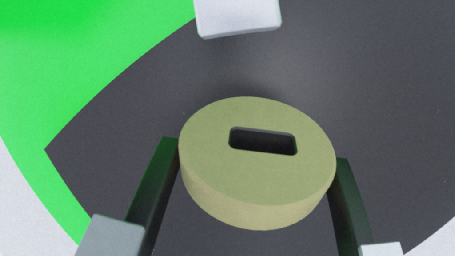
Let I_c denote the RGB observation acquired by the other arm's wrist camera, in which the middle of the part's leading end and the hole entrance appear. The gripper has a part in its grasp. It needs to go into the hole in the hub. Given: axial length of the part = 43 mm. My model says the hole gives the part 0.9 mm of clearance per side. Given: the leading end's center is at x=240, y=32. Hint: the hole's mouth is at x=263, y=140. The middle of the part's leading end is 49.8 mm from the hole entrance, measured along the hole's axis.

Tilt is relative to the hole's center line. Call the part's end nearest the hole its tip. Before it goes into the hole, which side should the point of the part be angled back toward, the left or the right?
It should be angled back toward the left.

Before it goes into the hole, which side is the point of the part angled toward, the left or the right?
It's angled toward the right.

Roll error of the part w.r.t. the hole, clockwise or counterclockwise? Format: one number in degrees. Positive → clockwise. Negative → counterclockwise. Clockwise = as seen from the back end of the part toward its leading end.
-4

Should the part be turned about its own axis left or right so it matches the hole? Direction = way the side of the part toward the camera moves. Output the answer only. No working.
left

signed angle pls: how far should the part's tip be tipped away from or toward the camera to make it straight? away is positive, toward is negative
+21°

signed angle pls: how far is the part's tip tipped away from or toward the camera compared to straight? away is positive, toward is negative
-21°

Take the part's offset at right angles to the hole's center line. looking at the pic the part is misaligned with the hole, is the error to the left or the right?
to the left

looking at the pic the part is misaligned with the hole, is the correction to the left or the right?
to the right

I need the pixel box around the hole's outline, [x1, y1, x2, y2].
[229, 126, 296, 154]

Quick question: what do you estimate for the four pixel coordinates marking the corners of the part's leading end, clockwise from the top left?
x=199, y=36, x=281, y=25, x=275, y=30, x=204, y=39

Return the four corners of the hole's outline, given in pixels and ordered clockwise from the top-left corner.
x=232, y=126, x=292, y=134, x=296, y=154, x=229, y=147

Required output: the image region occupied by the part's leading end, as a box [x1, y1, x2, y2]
[199, 25, 281, 39]

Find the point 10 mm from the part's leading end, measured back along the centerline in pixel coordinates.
x=236, y=6

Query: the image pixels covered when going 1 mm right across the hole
2.1

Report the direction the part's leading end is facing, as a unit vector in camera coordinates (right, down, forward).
[0.15, 0.94, 0.29]

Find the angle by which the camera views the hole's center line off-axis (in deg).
49 deg

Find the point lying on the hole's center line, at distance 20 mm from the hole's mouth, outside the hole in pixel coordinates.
x=271, y=105

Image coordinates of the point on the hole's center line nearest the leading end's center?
x=285, y=38

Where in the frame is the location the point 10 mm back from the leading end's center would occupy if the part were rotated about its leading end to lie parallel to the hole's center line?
x=243, y=5

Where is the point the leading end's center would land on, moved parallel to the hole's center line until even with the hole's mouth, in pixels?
x=229, y=136
